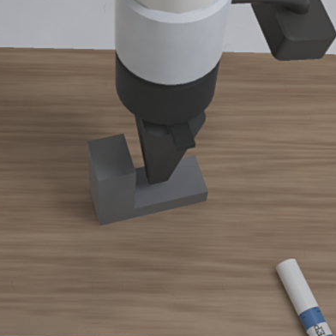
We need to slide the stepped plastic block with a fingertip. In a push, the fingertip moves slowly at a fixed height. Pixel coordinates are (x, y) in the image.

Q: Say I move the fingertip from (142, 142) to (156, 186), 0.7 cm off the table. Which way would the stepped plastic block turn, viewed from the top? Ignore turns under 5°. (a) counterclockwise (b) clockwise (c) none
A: b
